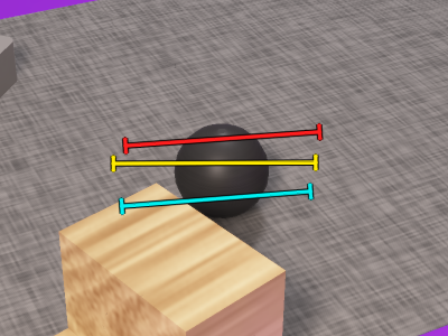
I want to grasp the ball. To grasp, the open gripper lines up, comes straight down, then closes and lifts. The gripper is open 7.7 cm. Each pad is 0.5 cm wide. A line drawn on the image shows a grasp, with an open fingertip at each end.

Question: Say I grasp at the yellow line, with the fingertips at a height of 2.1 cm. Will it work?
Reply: Yes
